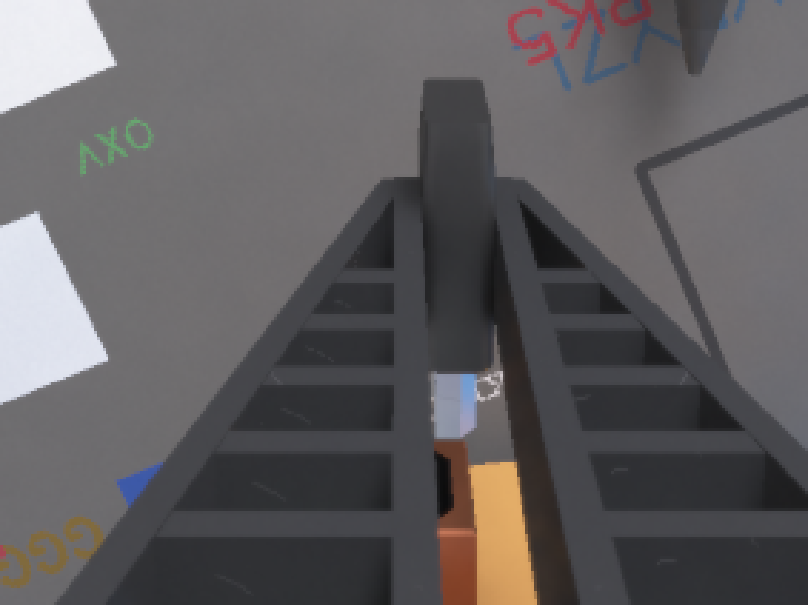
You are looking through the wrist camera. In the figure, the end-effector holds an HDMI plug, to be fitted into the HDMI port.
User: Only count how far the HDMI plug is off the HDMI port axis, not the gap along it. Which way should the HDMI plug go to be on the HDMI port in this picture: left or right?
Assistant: left

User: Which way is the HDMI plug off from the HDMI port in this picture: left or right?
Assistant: right

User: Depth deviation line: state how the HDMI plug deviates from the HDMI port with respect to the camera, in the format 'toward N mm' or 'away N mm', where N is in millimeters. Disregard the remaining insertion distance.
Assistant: away 2 mm

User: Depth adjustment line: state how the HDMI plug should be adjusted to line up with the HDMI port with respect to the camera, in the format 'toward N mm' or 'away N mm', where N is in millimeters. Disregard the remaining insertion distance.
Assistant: toward 2 mm
